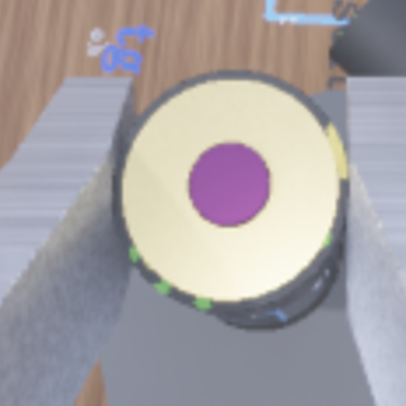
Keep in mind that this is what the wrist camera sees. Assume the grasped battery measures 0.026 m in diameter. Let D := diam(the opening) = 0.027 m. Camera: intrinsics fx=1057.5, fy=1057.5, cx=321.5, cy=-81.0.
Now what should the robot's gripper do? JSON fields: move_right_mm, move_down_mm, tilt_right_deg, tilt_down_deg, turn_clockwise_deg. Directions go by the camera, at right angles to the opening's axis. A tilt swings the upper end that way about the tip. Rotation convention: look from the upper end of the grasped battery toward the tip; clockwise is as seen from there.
{"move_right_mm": 0.0, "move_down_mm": -0.1, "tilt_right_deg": 0, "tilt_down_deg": 0, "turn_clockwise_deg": 0}
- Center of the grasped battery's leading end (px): (256, 235)
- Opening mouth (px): (262, 244)
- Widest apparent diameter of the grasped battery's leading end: 177 px
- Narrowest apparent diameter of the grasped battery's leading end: 169 px
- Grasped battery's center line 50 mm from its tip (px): (230, 185)
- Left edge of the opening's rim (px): (181, 244)
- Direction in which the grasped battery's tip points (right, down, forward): [0.00, 0.38, 0.92]
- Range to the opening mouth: 18.4 cm
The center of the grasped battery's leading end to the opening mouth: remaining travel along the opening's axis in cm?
Hard to tell when looking along the axis: roughly 1.10 to 3.10 cm. A side view would settle it.
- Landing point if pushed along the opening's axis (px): (262, 245)
